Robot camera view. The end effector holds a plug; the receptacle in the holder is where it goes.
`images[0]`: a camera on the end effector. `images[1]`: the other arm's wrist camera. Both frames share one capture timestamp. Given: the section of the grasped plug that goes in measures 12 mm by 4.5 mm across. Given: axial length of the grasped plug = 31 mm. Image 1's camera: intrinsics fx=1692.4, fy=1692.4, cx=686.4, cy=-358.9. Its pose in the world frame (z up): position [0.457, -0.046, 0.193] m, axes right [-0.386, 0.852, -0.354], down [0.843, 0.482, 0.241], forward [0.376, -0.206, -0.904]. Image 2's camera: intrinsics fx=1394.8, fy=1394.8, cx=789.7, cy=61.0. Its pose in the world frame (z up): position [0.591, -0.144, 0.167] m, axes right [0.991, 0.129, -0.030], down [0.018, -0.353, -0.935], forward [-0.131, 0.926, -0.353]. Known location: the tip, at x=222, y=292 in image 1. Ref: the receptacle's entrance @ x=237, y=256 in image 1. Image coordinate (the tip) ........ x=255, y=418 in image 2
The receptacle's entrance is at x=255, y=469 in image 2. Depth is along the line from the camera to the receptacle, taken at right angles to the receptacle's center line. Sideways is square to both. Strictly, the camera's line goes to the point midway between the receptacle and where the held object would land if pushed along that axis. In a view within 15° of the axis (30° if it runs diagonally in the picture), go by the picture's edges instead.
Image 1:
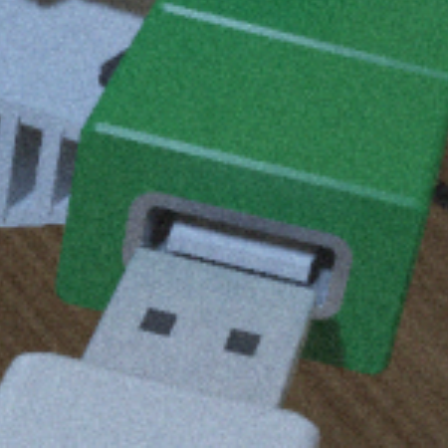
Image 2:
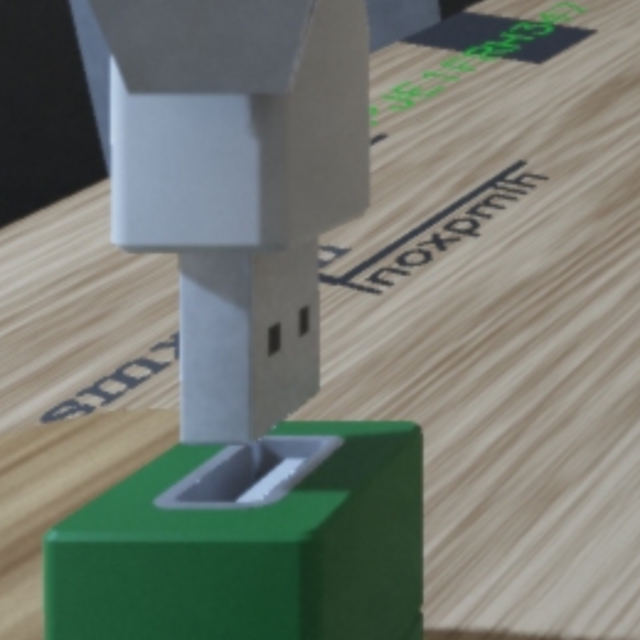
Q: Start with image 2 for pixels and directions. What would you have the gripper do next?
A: It's lined up and straight, so guide it straight in.
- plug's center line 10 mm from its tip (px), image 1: x=171, y=414
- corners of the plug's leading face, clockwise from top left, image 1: x=137, y=243, x=319, y=288, x=306, y=339, x=127, y=295
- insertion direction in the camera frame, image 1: [0.04, -0.38, 0.93]
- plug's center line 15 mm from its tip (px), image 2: x=252, y=184
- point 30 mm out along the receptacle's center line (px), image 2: x=252, y=1
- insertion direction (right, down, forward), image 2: [0.00, 1.00, 0.02]
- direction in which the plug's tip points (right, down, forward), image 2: [0.00, 1.00, 0.03]
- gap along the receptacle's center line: 3 mm
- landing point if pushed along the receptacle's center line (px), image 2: x=255, y=469
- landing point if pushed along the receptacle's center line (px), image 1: x=237, y=256
